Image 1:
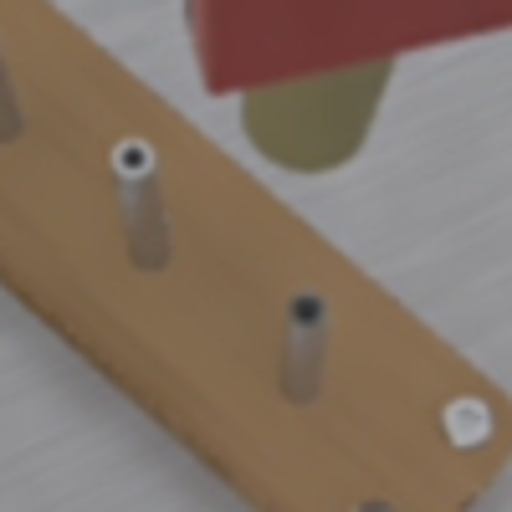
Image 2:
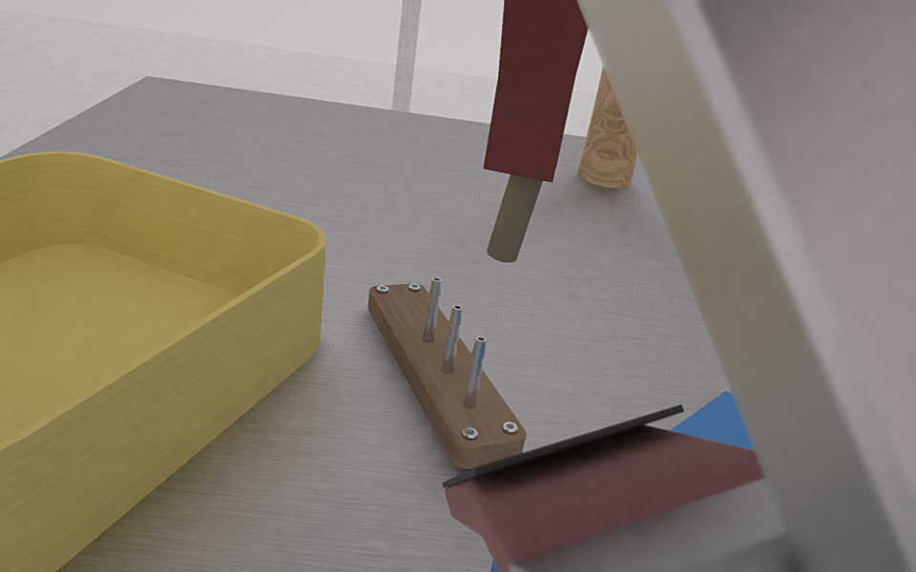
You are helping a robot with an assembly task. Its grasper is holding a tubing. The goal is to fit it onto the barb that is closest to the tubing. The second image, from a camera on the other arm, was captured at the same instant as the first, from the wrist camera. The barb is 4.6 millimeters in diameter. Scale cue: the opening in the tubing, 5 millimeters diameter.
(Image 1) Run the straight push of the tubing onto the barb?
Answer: Not yet. Swing the tubing's top 6 degrees left and 3 degrees toward the camera, pivoting on its bottom. Move the tubing 1 mm right and 7 mm toward the camera. Then slide it straight on.
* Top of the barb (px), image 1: [307, 308]
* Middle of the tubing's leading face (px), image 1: [305, 114]
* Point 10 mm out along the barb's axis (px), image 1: [309, 274]
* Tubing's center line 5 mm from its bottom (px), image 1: [313, 86]
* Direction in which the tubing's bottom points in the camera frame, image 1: [-0.20, 0.32, 0.93]
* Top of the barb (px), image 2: [481, 339]
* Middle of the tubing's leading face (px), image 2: [501, 255]
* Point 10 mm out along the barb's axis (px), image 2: [485, 312]
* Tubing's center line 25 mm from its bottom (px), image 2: [524, 184]
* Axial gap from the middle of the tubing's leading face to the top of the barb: 28 mm
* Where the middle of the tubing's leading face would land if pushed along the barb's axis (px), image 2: [487, 329]
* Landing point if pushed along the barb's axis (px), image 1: [298, 232]
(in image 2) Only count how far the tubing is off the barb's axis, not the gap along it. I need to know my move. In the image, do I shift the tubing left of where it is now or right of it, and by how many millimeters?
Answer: Left of it, 2 mm
